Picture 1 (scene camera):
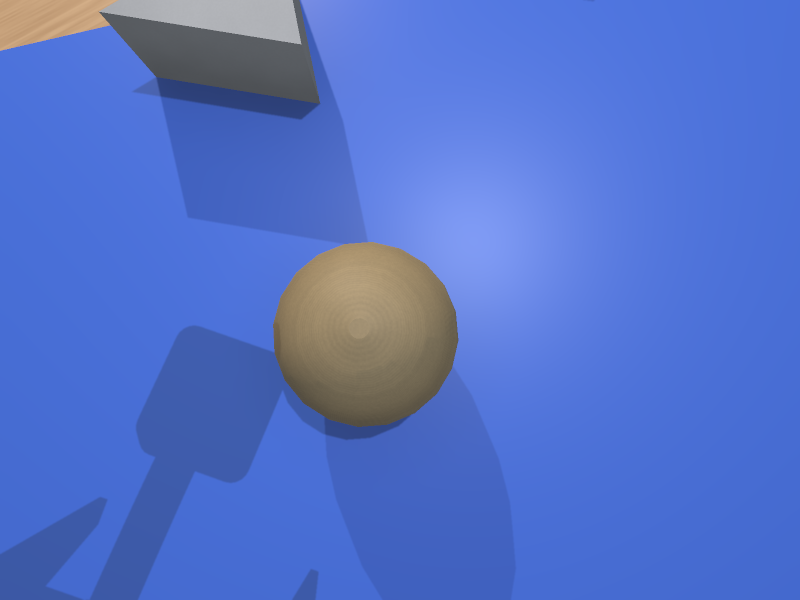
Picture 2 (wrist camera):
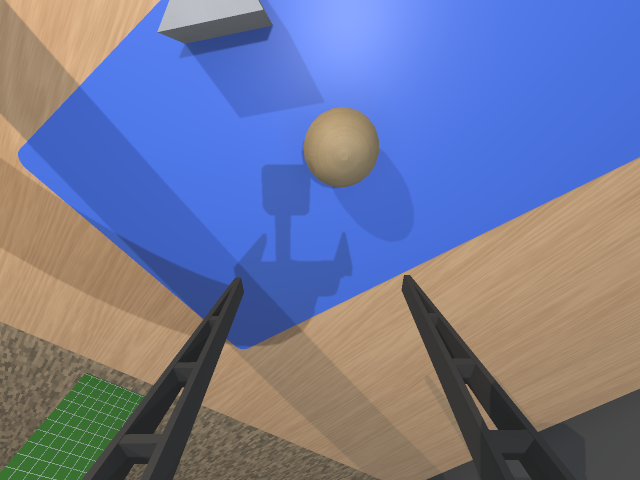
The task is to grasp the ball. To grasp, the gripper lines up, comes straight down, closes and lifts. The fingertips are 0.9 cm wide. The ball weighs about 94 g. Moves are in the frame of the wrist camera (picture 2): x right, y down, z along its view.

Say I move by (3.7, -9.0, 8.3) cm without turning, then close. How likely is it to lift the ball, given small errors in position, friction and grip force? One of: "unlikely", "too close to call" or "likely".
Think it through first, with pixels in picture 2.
Open fingertips: (318, 157) and (415, 156)
Their height above the table: 5.8 cm
Way in: a finger hits the ball at (317, 152).
Answer: unlikely
